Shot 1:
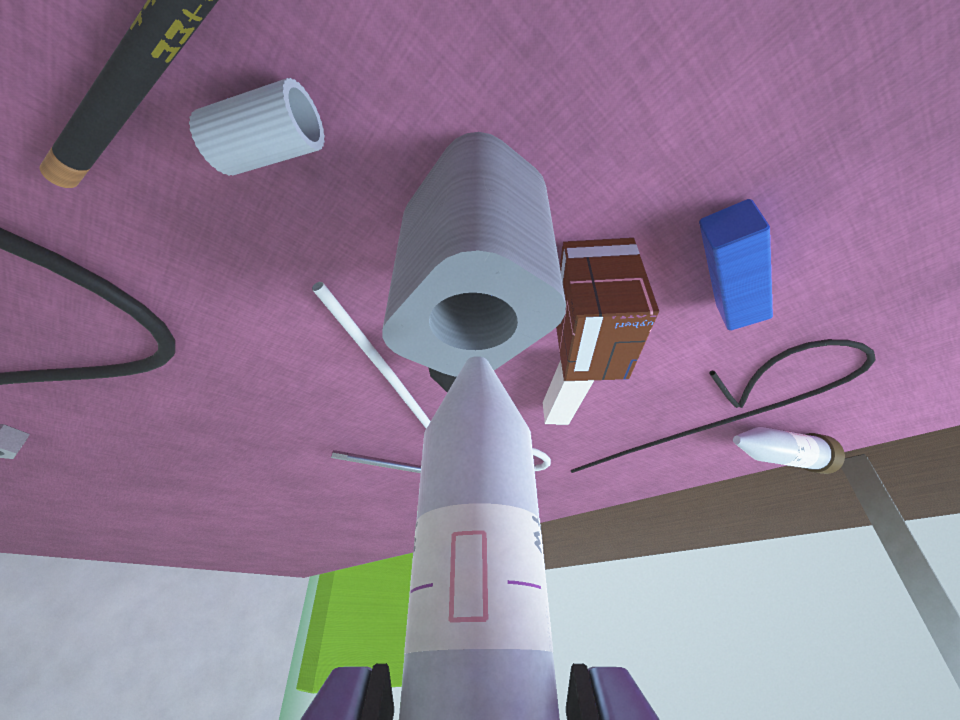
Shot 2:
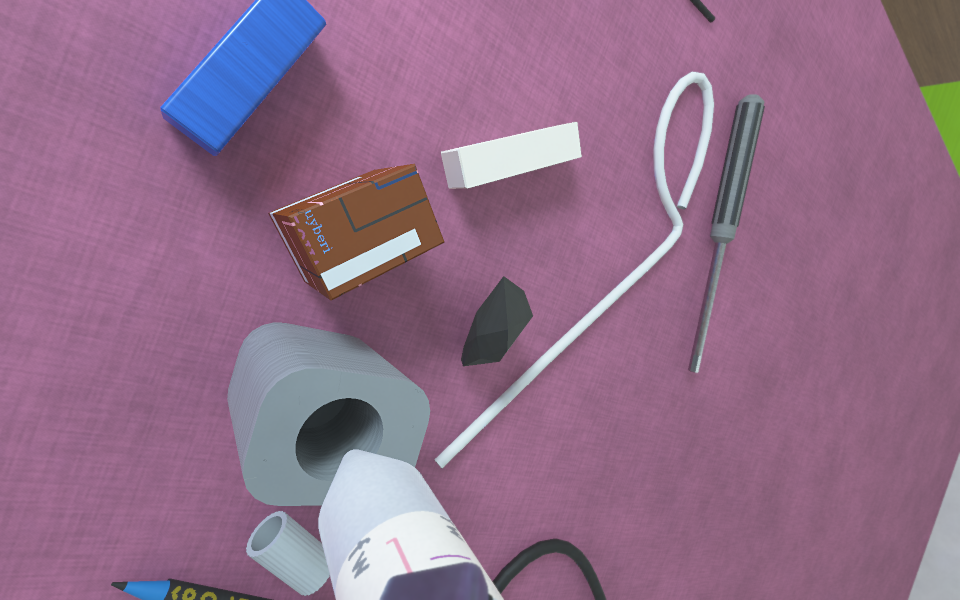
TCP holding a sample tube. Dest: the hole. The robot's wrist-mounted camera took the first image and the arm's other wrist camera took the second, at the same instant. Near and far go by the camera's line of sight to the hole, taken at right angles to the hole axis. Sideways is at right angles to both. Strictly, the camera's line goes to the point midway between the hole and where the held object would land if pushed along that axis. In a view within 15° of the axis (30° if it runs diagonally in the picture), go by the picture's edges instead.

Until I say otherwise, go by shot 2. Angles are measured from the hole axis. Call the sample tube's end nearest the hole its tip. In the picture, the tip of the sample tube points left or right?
right
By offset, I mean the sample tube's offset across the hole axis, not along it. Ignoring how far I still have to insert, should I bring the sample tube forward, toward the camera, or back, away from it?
I should bring it back.
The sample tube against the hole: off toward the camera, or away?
toward the camera
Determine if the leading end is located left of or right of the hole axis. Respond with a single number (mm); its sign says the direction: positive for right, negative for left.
-0.2
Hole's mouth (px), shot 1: (473, 324)
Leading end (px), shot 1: (476, 363)
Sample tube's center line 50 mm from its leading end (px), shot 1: (478, 631)
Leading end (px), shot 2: (353, 460)
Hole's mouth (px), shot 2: (341, 439)
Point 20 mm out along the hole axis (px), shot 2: (367, 480)
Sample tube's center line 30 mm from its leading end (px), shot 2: (393, 549)
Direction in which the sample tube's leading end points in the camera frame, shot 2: [-0.46, -0.20, 0.86]
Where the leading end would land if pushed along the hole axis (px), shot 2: (339, 437)
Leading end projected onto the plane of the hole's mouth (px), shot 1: (477, 323)
